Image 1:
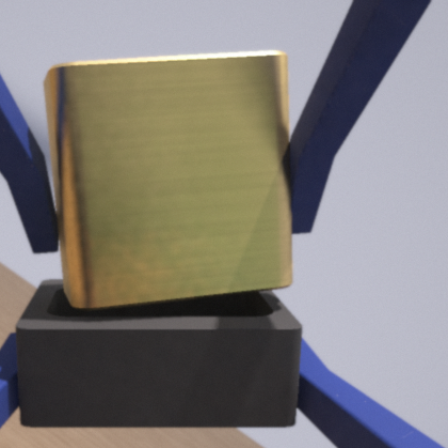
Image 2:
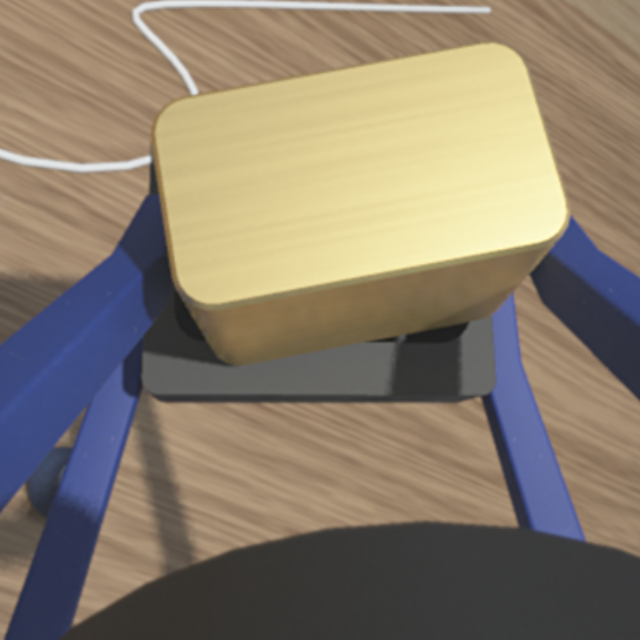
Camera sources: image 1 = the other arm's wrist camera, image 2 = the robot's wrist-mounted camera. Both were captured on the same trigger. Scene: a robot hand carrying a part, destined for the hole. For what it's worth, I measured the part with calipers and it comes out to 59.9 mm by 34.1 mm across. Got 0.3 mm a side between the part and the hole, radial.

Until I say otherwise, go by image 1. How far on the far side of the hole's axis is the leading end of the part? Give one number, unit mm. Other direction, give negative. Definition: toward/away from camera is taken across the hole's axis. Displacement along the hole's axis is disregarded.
-1.0
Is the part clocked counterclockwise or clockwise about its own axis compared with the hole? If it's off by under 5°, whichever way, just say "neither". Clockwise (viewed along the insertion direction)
Counterclockwise
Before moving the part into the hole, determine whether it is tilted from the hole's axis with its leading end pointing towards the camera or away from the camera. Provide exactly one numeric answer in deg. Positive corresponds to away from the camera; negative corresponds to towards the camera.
-2.4
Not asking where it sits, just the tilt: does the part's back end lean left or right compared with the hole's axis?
Left
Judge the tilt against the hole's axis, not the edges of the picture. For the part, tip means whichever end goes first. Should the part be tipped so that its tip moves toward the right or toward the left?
Its tip should move toward the left.
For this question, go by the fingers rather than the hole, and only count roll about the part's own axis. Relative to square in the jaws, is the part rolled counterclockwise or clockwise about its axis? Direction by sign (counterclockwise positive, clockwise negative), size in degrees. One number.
10.6
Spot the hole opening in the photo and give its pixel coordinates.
(158, 300)
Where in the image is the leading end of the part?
(174, 288)
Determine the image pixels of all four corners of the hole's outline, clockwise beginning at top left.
(57, 286), (254, 286), (278, 316), (43, 316)
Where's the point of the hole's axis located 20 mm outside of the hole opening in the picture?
(159, 229)
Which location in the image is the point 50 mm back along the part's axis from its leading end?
(162, 101)
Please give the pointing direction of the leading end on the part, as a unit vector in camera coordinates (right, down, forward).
[0.08, 0.97, 0.22]
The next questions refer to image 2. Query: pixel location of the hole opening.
(323, 257)
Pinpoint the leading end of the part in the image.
(346, 259)
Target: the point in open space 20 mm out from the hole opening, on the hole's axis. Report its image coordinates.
(332, 236)
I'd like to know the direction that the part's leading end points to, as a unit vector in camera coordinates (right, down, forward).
[0.03, 0.34, 0.94]
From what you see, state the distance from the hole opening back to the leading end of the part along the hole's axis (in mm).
3.6 mm
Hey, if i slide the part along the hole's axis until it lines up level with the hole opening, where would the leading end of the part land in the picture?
(344, 263)
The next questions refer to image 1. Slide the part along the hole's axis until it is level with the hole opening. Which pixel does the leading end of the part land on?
(174, 301)
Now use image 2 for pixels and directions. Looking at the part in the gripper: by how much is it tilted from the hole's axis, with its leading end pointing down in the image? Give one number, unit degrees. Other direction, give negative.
2.7
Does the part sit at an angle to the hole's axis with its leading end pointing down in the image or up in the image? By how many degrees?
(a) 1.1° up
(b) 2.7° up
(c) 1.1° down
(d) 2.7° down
d
